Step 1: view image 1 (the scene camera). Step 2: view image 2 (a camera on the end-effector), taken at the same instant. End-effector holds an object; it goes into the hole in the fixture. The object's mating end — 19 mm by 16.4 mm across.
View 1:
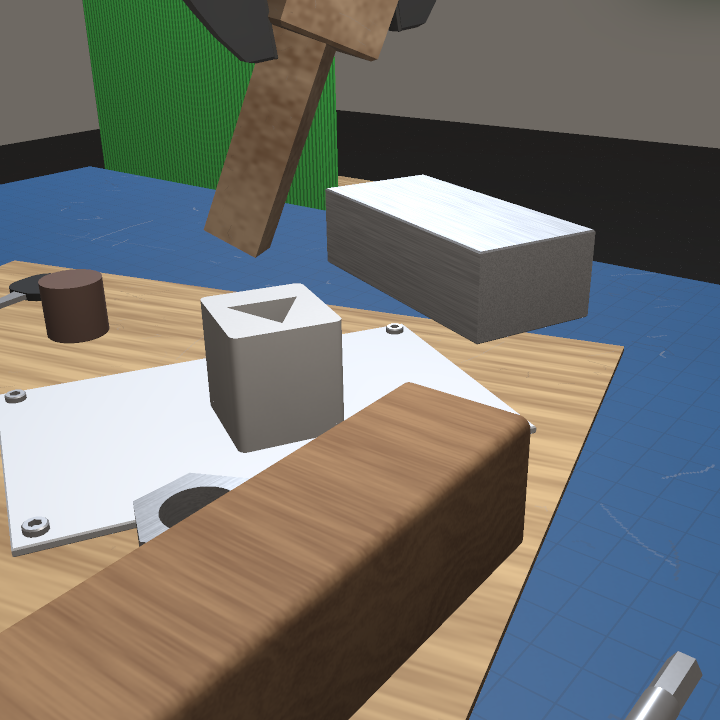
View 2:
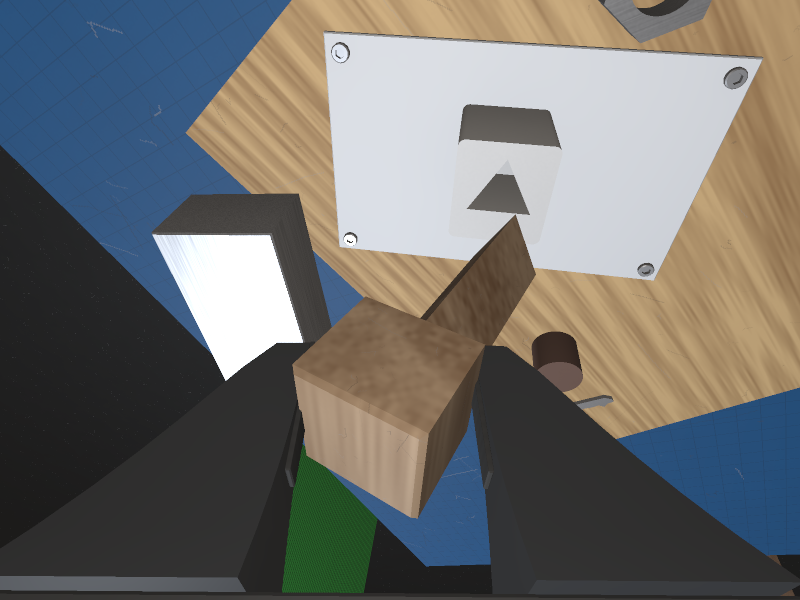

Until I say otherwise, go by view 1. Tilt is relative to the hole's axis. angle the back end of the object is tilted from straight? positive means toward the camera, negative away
-4°
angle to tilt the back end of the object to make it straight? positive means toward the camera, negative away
+4°
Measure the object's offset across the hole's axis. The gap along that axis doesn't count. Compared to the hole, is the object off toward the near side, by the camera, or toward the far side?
Toward the far side, 7.5 mm.
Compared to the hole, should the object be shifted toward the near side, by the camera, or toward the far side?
Toward the near side, 7.5 mm.
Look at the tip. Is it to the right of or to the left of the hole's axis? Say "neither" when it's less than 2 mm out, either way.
left
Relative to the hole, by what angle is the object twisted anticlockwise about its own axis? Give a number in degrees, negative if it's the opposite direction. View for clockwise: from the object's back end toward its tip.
0
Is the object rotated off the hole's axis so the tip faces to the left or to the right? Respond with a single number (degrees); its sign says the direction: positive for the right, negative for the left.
-22
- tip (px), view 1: (243, 245)
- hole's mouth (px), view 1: (268, 308)
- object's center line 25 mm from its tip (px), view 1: (273, 151)
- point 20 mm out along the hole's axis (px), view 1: (263, 233)
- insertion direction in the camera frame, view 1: [0.02, 0.91, 0.41]
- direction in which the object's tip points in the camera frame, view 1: [-0.34, 0.90, 0.28]
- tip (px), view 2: (508, 248)
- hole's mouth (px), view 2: (501, 195)
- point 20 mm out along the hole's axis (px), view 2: (502, 230)
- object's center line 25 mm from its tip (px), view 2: (473, 293)
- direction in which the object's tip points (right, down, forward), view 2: [0.51, -0.52, 0.69]
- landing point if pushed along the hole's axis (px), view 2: (506, 221)
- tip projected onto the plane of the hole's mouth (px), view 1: (247, 300)
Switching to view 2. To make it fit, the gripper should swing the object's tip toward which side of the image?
Left
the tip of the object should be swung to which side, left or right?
left
